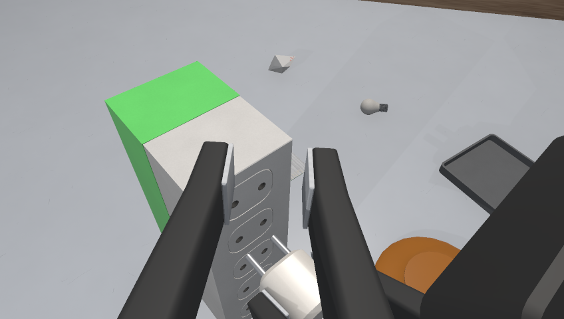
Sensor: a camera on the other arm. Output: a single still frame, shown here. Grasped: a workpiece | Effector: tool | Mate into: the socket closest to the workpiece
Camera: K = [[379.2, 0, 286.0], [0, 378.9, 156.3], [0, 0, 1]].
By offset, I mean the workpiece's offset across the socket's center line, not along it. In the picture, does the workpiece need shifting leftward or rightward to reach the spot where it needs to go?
It needs shifting rightward.
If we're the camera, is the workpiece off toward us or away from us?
toward us
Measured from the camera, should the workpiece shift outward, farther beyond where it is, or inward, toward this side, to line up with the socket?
Outward
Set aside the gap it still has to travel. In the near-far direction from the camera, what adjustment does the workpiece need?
Move it farther from the camera.
